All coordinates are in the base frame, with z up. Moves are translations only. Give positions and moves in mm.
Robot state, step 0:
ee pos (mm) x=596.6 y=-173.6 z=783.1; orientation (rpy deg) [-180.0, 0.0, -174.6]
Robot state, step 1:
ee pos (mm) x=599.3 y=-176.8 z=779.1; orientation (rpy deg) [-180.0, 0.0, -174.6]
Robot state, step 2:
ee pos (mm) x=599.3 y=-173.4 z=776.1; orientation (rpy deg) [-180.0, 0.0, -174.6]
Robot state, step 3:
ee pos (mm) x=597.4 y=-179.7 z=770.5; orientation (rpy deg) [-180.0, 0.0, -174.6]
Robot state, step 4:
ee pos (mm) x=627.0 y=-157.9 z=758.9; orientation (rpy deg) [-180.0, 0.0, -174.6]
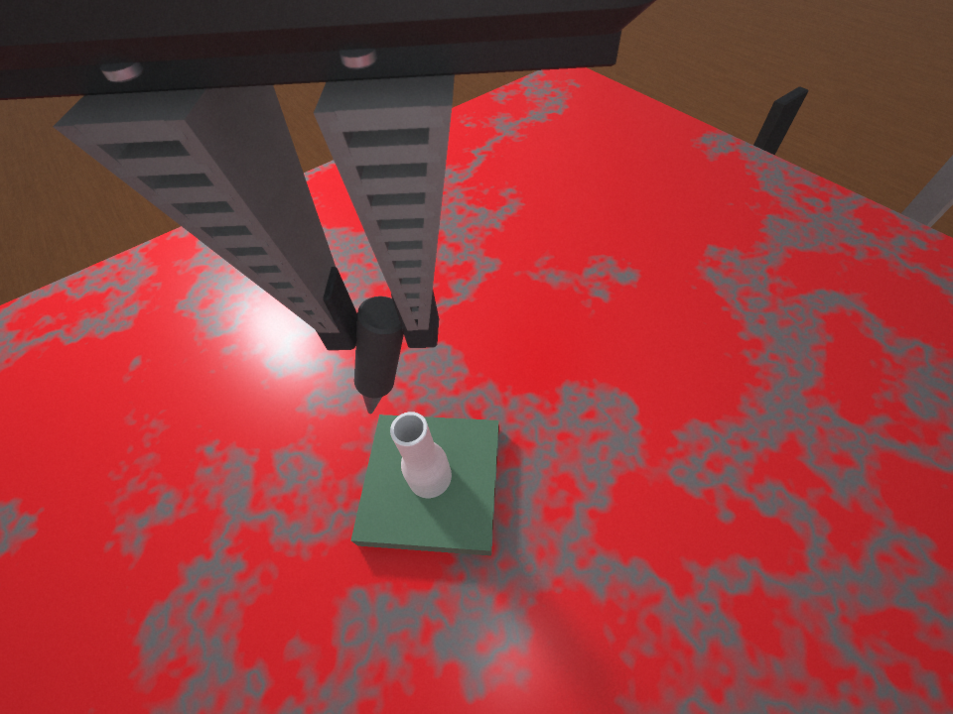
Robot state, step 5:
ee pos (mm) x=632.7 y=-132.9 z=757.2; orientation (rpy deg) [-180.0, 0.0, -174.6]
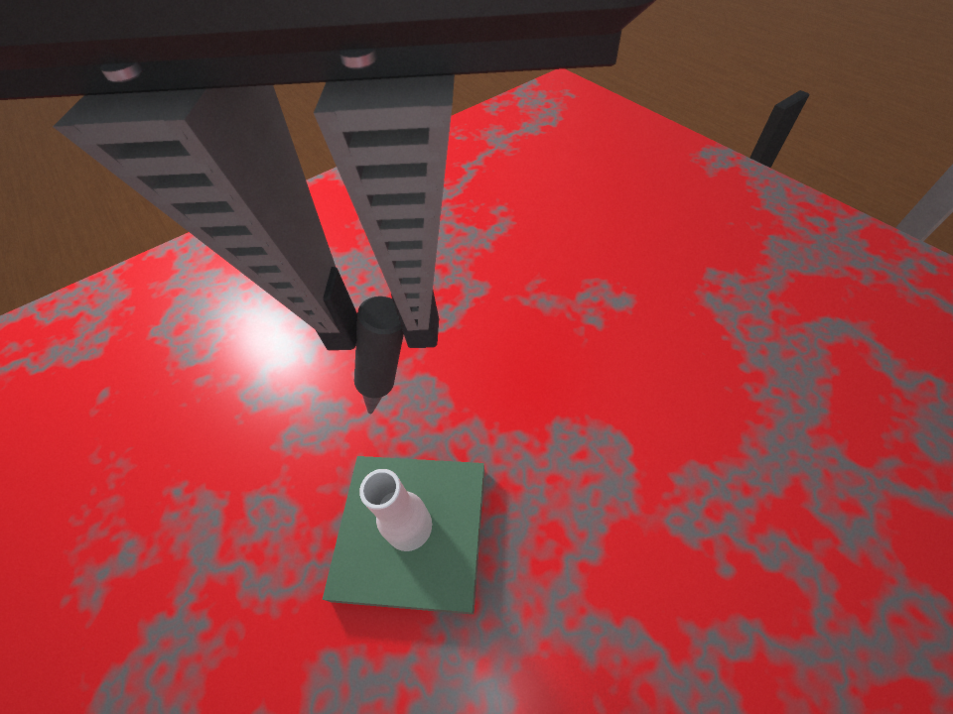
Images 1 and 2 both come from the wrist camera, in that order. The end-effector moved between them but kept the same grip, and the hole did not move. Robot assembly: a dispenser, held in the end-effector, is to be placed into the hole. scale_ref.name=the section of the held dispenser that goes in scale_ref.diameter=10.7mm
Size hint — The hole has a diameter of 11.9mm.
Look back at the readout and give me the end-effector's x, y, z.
x=632.7 y=-132.9 z=757.2
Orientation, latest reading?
[-180.0, 0.0, -174.6]
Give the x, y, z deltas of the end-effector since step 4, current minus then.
x=5.7 y=25.0 z=-1.7
